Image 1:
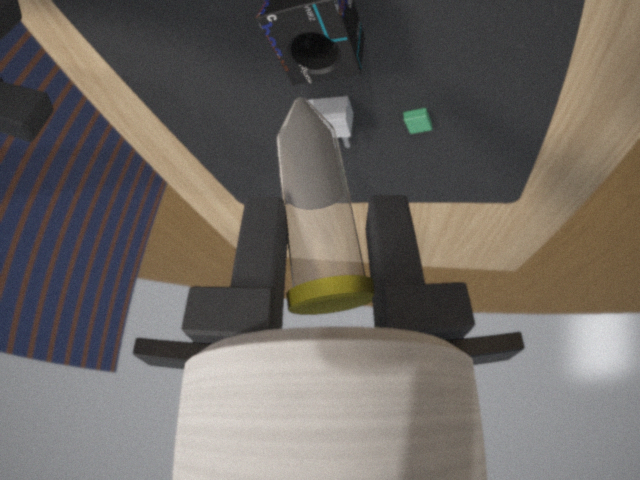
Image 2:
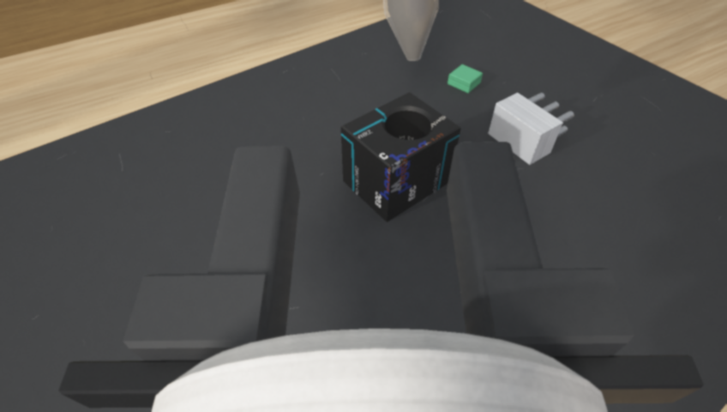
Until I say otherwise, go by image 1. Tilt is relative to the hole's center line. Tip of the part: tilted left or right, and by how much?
Left by 15.0°
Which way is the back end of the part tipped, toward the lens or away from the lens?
Toward the lens
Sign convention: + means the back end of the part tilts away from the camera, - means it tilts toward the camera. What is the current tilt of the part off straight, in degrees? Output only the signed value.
-4.7
